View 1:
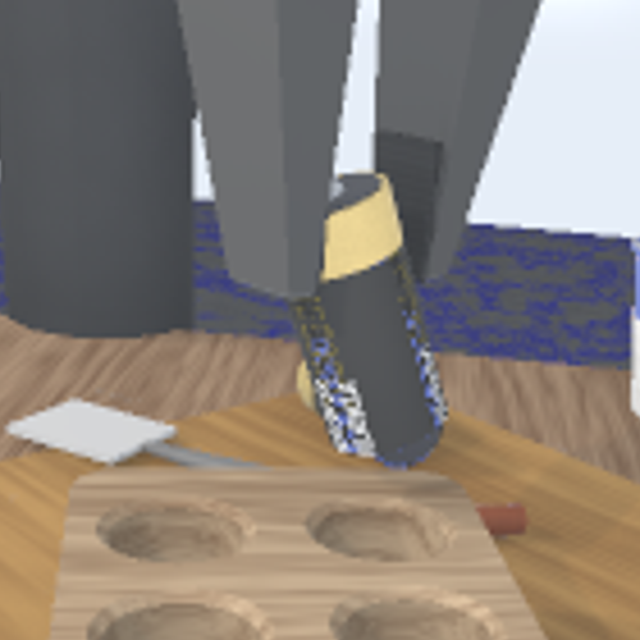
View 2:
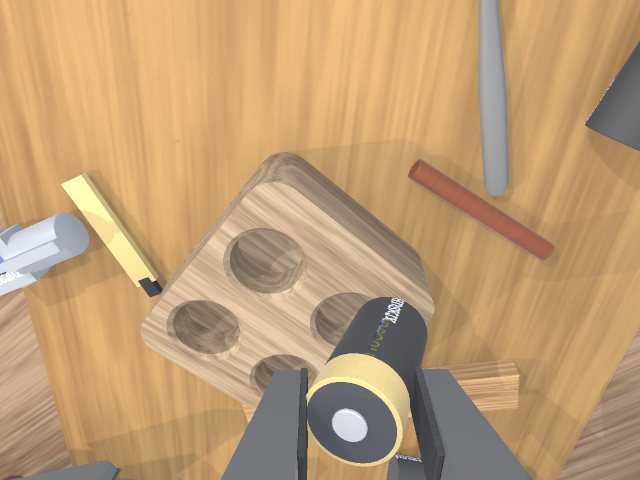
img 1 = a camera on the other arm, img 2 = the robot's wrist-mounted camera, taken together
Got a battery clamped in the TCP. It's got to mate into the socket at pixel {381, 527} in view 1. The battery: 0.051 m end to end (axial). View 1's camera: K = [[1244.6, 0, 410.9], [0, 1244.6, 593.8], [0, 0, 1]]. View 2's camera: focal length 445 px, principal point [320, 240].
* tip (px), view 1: [388, 424]
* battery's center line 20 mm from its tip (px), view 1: [363, 339]
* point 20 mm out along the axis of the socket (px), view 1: [388, 436]
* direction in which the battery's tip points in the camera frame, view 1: [0.24, 0.80, 0.55]
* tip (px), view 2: [389, 330]
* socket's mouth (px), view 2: [349, 325]
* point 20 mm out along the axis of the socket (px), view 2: [350, 361]
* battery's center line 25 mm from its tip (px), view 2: [373, 369]
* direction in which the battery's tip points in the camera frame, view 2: [0.34, -0.28, 0.90]
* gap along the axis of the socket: 16 mm
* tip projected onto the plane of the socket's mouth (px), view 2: [386, 303]
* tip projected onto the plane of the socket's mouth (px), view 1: [383, 493]
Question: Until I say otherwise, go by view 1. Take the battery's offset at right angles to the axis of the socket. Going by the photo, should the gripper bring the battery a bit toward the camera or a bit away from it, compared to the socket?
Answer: A bit toward the camera, 18 mm.
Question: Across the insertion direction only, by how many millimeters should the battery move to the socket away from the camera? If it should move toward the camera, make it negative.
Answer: -18 mm
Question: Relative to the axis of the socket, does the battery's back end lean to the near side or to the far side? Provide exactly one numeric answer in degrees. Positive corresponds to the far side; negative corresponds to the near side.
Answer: -7
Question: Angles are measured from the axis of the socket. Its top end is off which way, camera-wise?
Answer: Toward the camera.
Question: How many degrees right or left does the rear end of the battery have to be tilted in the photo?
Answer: 19° right.
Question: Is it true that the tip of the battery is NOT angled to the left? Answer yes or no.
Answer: yes
